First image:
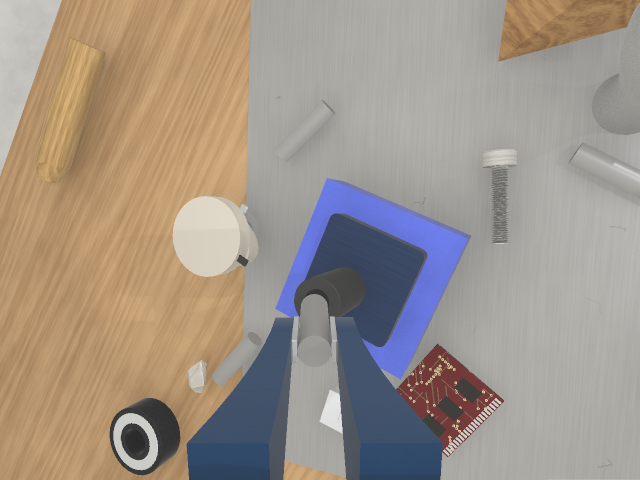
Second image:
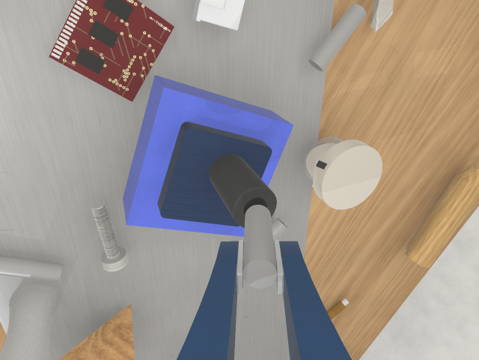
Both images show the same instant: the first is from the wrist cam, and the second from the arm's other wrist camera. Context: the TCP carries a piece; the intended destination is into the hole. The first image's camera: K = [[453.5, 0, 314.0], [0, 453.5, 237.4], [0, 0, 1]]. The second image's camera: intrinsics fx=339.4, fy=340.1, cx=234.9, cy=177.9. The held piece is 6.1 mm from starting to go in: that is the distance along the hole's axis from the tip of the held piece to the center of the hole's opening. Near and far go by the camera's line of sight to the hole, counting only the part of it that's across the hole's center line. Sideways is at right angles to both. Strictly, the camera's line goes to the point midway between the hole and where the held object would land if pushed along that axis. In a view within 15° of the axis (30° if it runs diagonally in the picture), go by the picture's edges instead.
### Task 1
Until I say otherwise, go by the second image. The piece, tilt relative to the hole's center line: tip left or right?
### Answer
right

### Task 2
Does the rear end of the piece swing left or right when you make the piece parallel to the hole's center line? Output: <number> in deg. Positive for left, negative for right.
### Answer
-15

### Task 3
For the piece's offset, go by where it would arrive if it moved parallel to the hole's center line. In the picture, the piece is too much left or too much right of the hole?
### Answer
Too much left

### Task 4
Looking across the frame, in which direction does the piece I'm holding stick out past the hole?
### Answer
To the left.

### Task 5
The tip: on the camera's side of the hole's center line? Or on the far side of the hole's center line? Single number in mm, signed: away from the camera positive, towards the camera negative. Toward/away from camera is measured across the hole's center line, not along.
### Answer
-1

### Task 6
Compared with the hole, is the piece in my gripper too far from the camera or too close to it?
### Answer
It's too close to the camera.

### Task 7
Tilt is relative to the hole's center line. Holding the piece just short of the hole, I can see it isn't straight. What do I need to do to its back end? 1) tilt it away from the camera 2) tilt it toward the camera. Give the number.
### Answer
1

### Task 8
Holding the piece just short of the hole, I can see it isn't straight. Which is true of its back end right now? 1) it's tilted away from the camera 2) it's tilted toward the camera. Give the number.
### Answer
2

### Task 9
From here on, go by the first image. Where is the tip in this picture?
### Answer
(314, 306)

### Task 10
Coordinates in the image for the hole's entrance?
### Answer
(316, 302)

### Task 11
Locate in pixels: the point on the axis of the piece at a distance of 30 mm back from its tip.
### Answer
(314, 339)

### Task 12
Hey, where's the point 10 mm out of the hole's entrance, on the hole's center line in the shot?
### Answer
(306, 307)

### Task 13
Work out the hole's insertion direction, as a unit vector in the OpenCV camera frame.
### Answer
[0.38, -0.05, 0.92]

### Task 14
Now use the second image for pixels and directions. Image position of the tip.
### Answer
(257, 216)

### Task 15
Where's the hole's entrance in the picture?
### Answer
(255, 208)

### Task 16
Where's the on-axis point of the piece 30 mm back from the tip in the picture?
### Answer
(259, 258)

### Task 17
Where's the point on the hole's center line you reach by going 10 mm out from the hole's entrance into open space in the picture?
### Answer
(265, 221)

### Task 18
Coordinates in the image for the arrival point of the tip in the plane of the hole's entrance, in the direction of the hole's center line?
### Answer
(252, 208)

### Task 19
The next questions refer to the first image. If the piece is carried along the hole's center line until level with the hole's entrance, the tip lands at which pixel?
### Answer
(320, 303)
